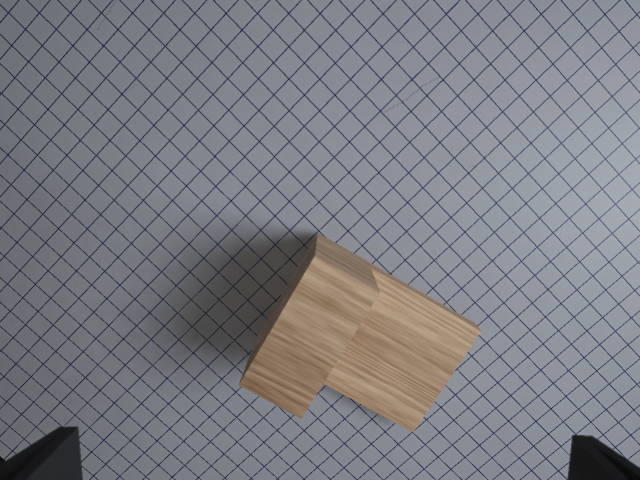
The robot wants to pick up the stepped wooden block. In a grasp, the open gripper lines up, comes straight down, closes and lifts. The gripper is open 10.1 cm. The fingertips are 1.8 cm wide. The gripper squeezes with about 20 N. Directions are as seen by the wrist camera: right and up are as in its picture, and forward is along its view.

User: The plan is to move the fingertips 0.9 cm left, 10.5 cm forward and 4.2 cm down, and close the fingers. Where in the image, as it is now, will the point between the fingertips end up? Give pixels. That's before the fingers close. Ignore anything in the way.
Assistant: [300, 453]

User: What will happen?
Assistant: The fingers miss it, and close on air.

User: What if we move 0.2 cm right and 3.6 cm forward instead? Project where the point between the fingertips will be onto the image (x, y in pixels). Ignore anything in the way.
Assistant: [329, 409]

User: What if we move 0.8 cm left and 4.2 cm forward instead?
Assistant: [295, 403]

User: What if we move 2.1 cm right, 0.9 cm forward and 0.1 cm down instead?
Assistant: [416, 456]

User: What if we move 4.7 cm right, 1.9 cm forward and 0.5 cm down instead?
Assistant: [514, 456]
